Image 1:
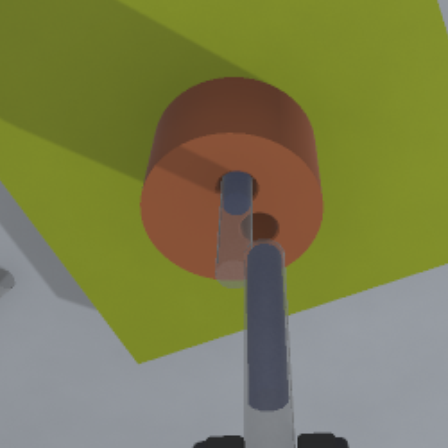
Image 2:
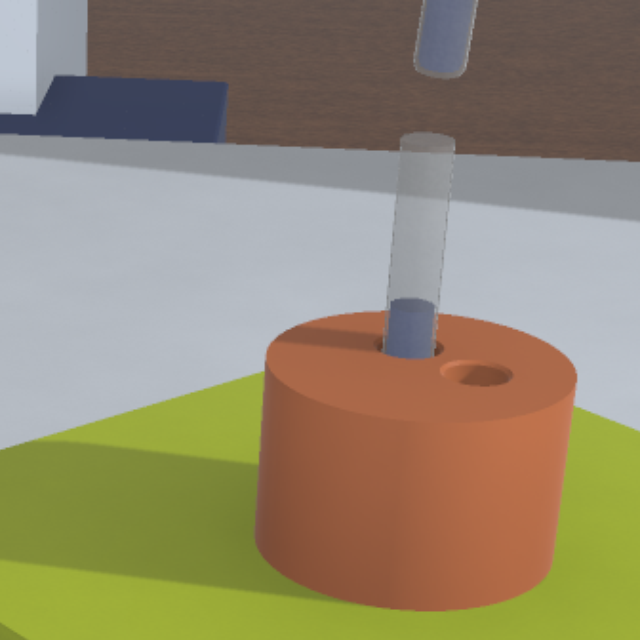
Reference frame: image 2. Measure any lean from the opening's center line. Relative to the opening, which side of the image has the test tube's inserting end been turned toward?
Left
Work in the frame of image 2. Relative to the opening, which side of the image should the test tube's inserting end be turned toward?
Right
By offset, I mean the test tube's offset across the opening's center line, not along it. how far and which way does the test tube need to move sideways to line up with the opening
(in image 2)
10.9 mm right
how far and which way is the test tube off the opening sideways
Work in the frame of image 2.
10.9 mm left
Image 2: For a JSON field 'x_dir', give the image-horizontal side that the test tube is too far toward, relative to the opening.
left
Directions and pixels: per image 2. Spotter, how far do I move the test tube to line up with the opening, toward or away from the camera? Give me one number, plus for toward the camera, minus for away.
+24.3 mm
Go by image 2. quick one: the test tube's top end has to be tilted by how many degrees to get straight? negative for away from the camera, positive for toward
-6°
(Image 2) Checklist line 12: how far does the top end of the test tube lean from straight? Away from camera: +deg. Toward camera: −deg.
-6°
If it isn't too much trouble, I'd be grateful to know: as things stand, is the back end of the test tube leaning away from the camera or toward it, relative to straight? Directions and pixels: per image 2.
Toward
